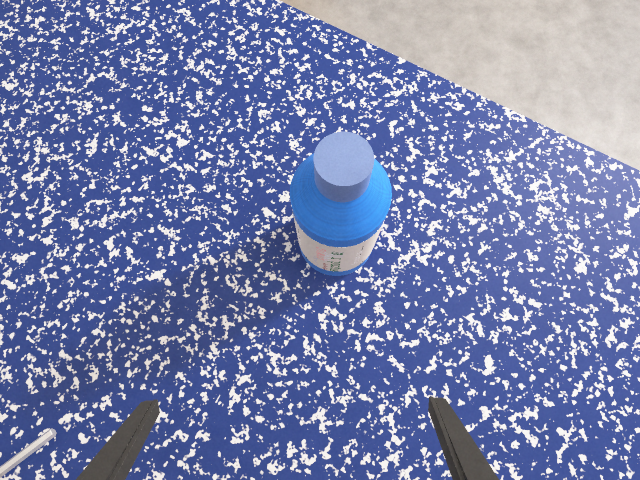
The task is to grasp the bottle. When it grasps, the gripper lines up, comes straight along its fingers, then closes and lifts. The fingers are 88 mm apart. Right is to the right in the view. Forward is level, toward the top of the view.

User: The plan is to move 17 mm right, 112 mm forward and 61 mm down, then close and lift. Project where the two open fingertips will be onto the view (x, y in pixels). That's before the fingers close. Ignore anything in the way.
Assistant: [255, 175] and [417, 173]

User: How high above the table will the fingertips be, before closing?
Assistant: 93 mm

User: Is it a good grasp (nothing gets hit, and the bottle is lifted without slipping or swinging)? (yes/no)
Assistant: yes
